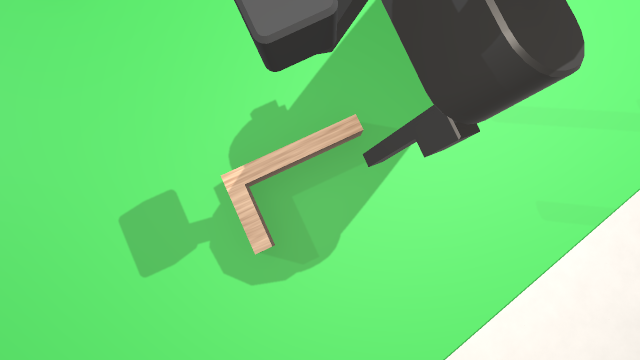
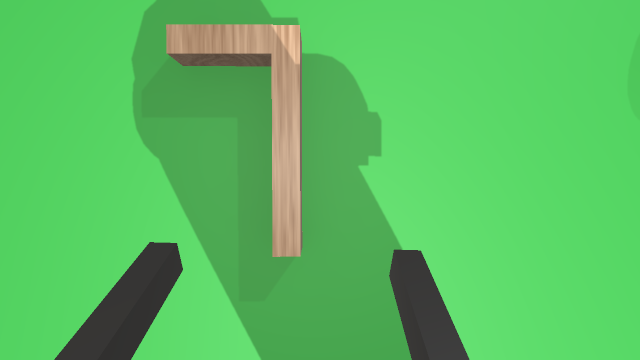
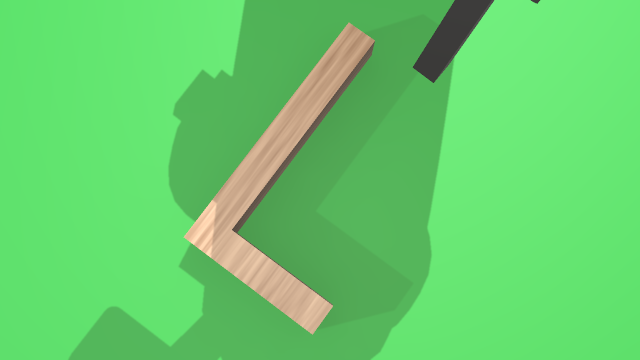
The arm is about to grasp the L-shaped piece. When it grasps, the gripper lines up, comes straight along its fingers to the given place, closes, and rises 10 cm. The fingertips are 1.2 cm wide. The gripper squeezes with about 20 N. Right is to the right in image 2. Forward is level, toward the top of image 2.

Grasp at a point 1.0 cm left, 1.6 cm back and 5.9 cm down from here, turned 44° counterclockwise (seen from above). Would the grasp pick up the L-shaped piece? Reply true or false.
false
